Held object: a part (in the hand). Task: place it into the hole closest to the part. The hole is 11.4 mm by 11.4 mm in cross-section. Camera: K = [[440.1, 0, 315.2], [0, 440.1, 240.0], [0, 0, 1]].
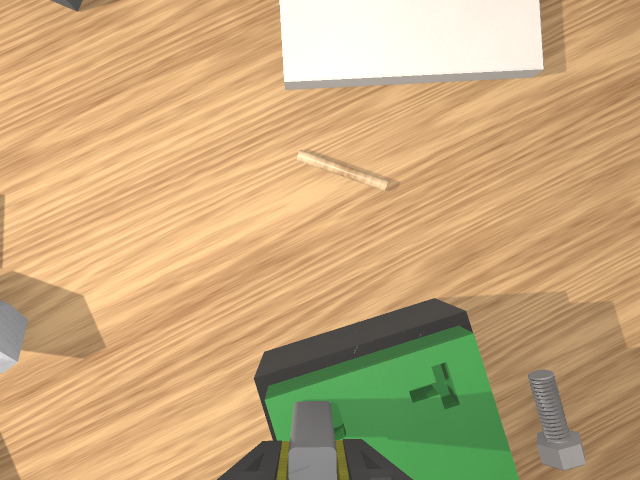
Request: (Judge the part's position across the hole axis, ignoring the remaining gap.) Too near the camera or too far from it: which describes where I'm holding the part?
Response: Too near the camera.
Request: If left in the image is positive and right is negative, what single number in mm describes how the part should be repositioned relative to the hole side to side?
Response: -3 mm
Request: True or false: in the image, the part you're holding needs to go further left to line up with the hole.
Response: False
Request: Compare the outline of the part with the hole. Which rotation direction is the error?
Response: Clockwise
